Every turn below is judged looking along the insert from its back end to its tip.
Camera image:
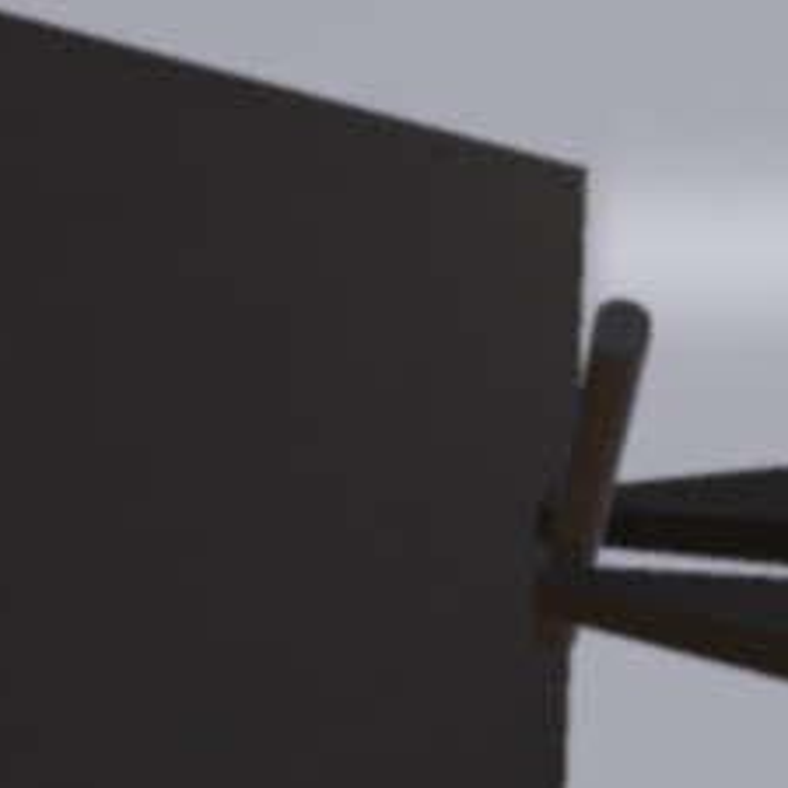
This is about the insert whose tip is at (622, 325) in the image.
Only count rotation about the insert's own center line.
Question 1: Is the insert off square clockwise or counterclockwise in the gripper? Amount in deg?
5° counterclockwise
